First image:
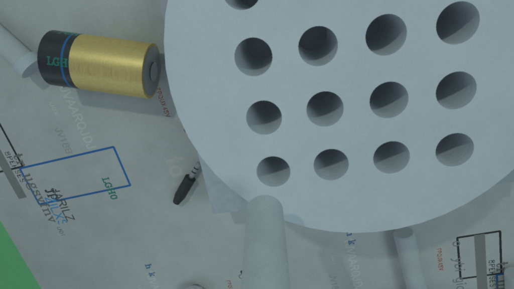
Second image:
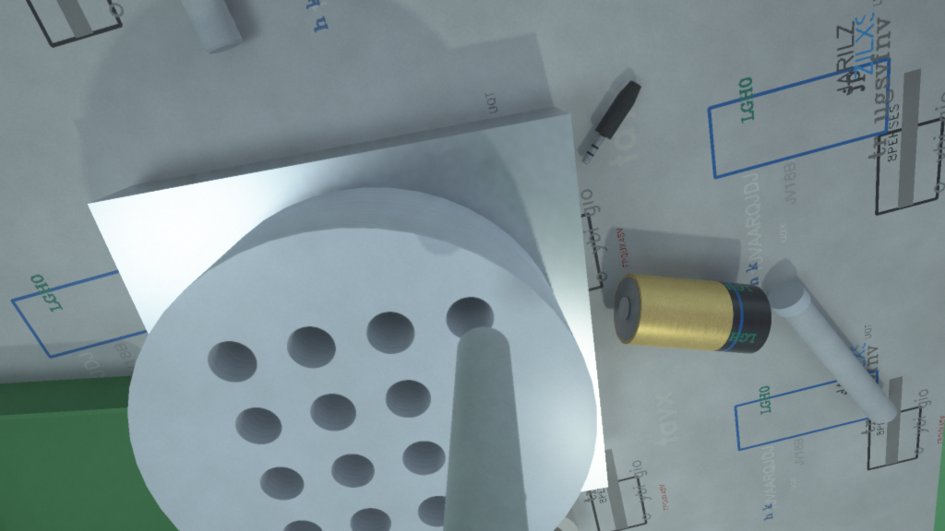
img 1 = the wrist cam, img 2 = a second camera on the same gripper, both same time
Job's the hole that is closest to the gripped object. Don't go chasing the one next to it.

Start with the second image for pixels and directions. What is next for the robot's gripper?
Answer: Swing the gripped object's tail end 4° to the right, pivoting on its tip. Move the gripped object 3 mm to the left and 4 mm away from the viewer. Then push it straight in.
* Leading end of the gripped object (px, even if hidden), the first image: [264, 209]
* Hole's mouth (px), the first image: [273, 171]
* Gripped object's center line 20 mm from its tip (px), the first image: [265, 241]
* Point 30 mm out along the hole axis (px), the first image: [270, 207]
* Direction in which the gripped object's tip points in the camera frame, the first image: [0.01, -0.37, 0.93]
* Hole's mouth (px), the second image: [470, 318]
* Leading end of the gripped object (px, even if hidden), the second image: [483, 348]
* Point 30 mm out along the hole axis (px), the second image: [476, 371]
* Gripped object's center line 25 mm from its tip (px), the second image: [484, 405]
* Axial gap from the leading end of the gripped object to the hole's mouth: 25 mm
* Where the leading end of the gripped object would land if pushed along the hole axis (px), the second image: [477, 307]
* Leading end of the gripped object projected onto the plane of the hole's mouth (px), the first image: [268, 179]
